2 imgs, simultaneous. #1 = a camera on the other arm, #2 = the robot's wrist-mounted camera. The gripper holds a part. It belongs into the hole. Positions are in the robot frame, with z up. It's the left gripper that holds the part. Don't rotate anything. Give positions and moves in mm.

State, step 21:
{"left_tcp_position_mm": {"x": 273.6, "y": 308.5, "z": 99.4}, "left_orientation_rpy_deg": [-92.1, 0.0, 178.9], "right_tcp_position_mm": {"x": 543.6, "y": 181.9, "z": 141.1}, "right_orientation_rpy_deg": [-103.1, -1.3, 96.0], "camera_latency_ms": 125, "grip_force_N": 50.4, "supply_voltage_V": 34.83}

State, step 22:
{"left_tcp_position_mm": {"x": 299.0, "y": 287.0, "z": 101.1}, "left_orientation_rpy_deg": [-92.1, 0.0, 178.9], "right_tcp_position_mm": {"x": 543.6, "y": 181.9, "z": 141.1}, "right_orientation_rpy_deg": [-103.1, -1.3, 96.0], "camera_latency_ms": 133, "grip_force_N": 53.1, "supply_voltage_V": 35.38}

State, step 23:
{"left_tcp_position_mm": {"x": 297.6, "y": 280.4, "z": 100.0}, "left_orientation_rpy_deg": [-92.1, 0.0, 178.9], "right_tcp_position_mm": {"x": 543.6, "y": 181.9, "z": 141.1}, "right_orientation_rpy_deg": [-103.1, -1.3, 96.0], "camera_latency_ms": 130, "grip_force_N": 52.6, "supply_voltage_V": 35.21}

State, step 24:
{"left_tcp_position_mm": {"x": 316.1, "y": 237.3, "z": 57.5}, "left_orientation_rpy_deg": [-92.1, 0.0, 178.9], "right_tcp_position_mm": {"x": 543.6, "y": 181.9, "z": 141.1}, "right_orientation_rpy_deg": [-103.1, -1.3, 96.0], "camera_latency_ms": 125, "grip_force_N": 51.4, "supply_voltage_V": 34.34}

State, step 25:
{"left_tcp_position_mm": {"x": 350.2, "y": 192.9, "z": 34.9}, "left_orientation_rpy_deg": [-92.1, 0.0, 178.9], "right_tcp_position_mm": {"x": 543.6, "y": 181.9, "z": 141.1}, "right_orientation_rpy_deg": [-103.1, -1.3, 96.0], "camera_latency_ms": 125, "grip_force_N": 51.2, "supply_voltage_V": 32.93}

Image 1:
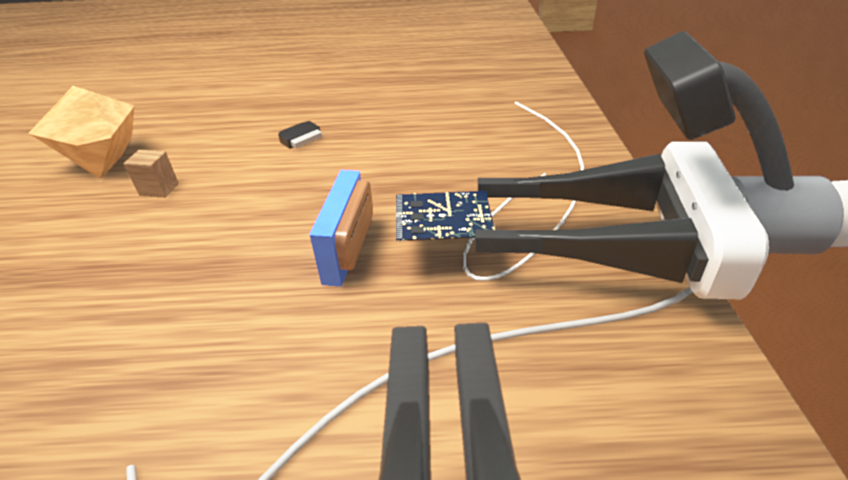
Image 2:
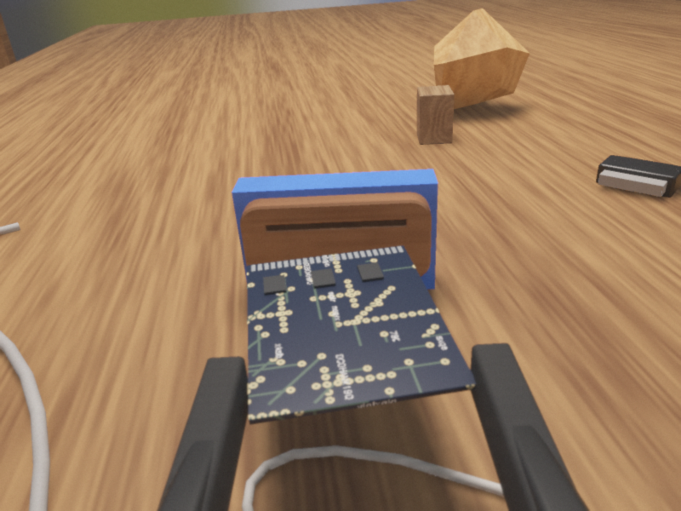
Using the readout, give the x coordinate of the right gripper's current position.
543.6 mm
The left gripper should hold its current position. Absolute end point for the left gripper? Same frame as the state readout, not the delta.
{"x": 350.2, "y": 192.9, "z": 34.9}
